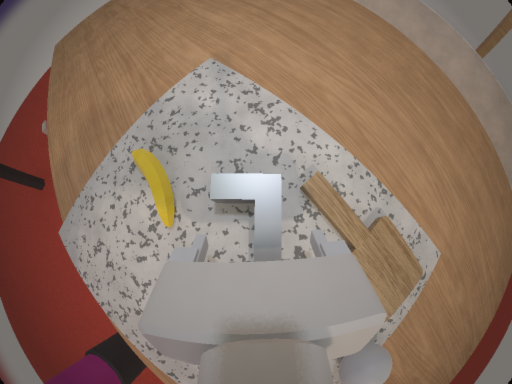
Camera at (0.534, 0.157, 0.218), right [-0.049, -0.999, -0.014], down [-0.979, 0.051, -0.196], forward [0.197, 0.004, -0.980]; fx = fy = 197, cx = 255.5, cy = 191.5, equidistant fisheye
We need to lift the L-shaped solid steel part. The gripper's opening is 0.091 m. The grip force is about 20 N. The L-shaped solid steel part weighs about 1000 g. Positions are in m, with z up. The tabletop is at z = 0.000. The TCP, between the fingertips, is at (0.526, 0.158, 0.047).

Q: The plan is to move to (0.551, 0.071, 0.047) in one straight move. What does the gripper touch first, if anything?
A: Nothing

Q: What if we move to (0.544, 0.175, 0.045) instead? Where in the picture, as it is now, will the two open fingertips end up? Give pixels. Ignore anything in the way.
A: (189, 220) and (289, 217)

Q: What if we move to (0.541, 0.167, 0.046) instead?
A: (197, 224) and (298, 220)

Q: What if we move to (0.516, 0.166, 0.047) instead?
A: (198, 252) and (301, 248)

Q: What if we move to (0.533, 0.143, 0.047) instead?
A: (222, 233) and (324, 227)
